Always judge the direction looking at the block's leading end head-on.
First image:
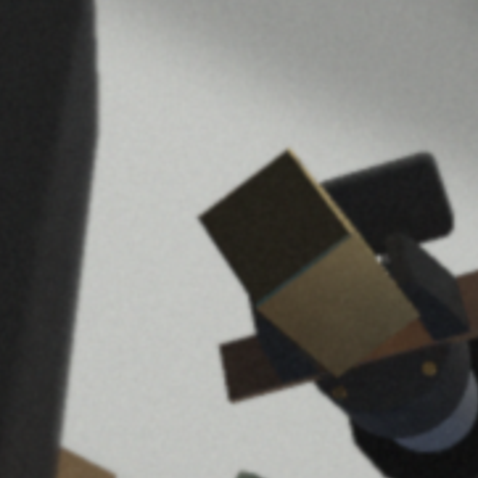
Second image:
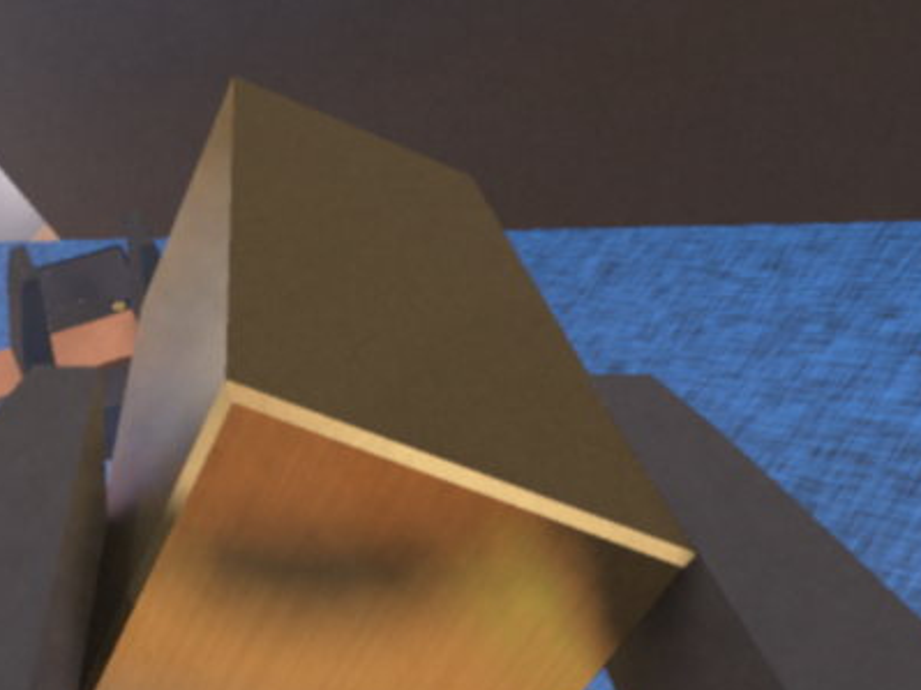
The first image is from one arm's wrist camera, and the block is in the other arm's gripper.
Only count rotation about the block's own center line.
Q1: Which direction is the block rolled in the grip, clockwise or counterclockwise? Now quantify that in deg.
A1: 21 degrees counterclockwise

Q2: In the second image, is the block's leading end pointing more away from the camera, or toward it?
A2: Away

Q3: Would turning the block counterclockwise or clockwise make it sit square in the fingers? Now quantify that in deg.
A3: 21 degrees clockwise
